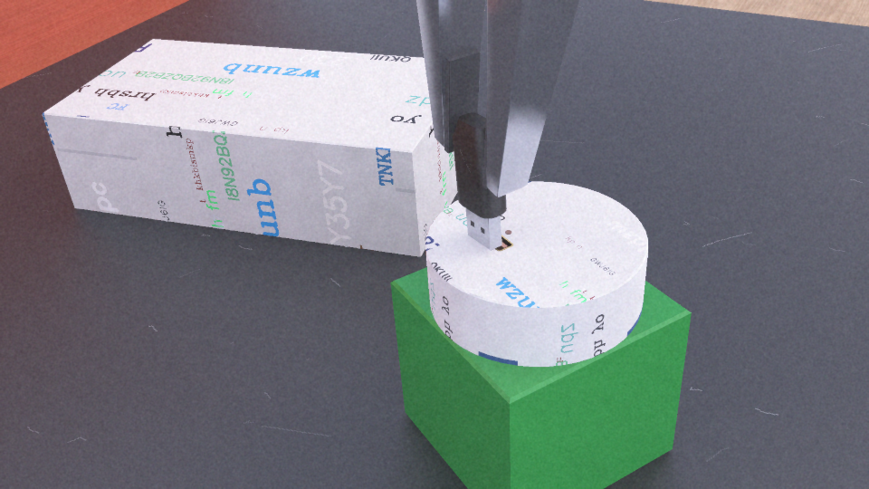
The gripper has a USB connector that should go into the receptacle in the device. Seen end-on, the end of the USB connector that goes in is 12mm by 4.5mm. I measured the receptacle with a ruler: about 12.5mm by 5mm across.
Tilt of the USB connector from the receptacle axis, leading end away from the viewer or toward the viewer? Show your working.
If it were straight, the USB connector would be seen about 55° from end-on
It's seen about 58° from end-on
Its rear end leans 58 - 55 = 3° away from the viewer, so its leading end points toward the viewer
Answer: toward
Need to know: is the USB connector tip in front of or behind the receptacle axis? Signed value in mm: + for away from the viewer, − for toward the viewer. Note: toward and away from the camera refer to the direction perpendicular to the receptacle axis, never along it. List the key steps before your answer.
Leading end at [484, 240], receptacle at [494, 238]
Gap along the axis ≈ 0.5 mm
Pushed straight in, it lands at [484, 241]
Its miss has a component of 3.0 px toward the viewer
Scale that way ≈ 1.84 px/mm
Offset = 3.0 / 1.84 = 1.6 mm
Answer: -1.6
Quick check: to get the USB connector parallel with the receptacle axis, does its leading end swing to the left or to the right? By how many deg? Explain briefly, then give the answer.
Leading end at [484, 240]
30 mm back along its center line: [478, 152]
If it were straight, that would be at [481, 154]
The difference has a component of 3.7 px to the left
At about 3.48 px/mm, that's 3.7 / 3.48 = 1.1 mm
Its rear end leans asin(1.1 / 30) = 2° that way, so its leading end points to the right
Answer: 2 deg left
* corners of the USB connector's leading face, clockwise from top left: [467, 235], [479, 230], [502, 245], [490, 251]
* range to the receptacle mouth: 26.8 cm
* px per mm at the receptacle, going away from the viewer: 1.8
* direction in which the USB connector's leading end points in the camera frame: [0.10, 0.85, 0.52]
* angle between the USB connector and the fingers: 11 deg
